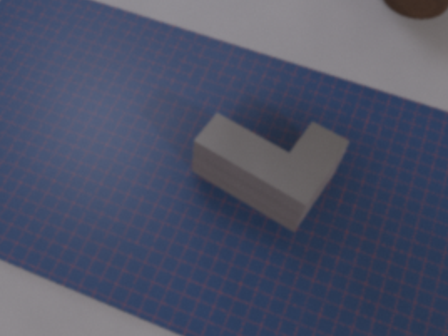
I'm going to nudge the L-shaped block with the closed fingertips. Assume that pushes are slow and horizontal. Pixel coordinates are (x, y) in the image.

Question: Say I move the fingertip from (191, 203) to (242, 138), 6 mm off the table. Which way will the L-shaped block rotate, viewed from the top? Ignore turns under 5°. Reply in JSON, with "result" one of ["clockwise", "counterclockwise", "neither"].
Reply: {"result": "clockwise"}
